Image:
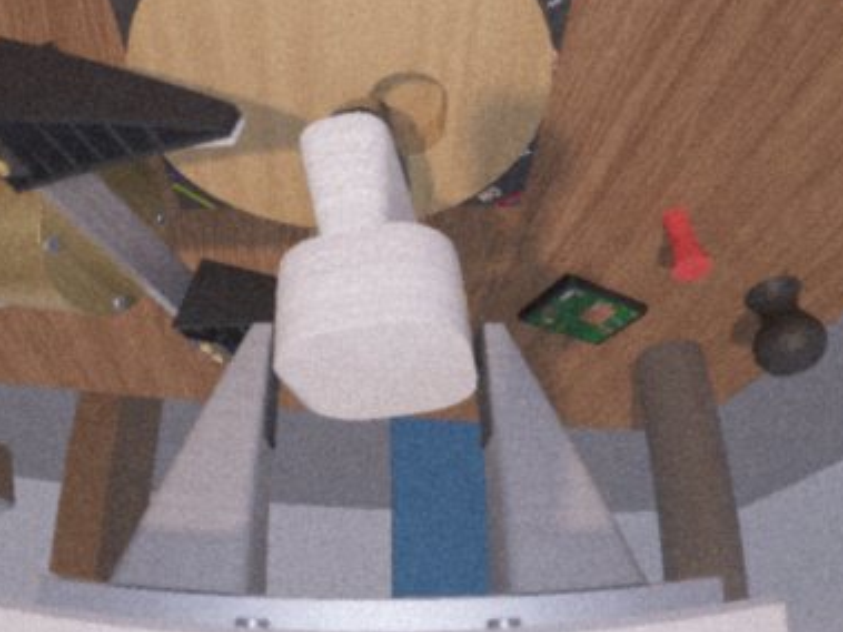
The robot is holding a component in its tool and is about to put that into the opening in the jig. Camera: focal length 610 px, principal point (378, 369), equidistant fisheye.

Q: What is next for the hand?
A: Tilt the component's tail end 2.5° left, pivoting on its tip. Twist it 14.0° clockwise, as seen from its tail end. Move the component 10.5 mm right. Then slide it straight in.
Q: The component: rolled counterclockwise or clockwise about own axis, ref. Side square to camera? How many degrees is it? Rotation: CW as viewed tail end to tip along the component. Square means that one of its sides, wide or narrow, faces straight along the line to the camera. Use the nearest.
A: Counterclockwise, 12.5°
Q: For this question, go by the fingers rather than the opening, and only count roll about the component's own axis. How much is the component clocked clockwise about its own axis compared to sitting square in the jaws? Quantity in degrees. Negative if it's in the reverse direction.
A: -14.0
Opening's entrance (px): (407, 117)
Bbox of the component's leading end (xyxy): [329, 97, 404, 168]
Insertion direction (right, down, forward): [0.00, -0.89, 0.46]
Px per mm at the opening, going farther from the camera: 2.8
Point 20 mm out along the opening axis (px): (409, 168)
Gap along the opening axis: 6.9 mm
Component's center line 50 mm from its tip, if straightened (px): (365, 291)
